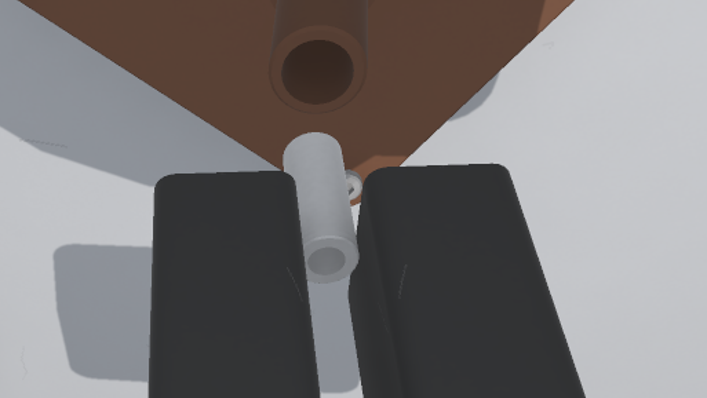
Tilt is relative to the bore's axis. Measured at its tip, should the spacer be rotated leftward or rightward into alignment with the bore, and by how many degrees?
Rightward, 7°

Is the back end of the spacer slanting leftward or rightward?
It slants rightward.

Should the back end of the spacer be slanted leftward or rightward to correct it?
It should be slanted leftward.

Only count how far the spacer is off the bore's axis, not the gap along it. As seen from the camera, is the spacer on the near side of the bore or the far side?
far

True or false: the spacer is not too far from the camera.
False

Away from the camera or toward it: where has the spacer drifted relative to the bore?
Away from it

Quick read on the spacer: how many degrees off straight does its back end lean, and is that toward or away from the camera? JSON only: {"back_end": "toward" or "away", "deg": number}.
{"back_end": "away", "deg": 2}

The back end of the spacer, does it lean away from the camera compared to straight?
Yes
